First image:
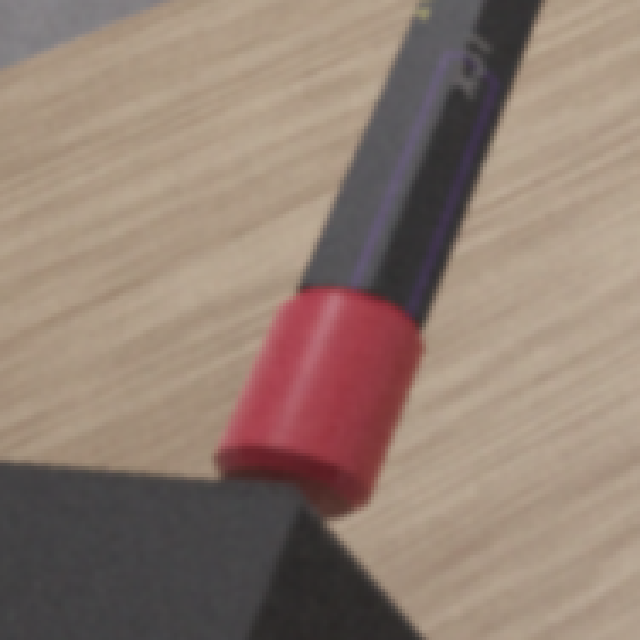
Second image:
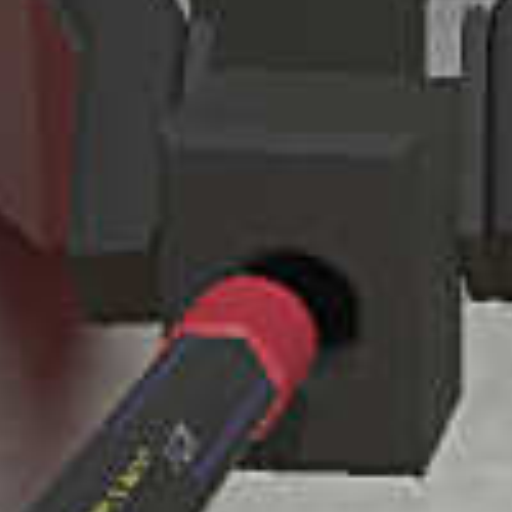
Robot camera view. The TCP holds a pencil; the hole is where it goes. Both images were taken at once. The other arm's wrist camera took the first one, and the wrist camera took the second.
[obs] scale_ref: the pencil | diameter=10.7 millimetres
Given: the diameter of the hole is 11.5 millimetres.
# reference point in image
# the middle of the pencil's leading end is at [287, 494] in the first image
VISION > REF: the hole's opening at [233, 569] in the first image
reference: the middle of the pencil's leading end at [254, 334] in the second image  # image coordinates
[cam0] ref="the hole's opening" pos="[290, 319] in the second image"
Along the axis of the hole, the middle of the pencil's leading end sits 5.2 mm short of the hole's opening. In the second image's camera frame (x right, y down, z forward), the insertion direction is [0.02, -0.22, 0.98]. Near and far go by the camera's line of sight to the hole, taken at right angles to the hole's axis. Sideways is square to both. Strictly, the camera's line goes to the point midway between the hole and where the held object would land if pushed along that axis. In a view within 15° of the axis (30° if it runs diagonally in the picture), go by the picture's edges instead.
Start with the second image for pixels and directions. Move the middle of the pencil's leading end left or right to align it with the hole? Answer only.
Right

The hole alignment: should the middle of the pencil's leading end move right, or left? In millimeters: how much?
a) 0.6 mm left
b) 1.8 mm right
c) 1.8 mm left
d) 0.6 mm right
b
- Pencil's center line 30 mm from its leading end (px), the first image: [430, 131]
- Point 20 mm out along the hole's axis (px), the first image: [341, 302]
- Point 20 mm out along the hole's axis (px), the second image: [230, 402]
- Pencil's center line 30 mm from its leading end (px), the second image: [152, 472]
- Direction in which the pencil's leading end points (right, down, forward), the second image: [0.02, -0.22, 0.98]
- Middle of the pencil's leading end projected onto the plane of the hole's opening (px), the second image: [268, 314]
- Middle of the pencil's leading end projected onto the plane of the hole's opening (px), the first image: [257, 569]

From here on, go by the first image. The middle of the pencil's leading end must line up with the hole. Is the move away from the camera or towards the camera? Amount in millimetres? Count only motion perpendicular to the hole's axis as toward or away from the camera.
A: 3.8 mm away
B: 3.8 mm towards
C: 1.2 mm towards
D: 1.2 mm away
D

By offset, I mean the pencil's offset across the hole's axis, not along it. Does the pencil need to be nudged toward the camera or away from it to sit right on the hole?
Away from it
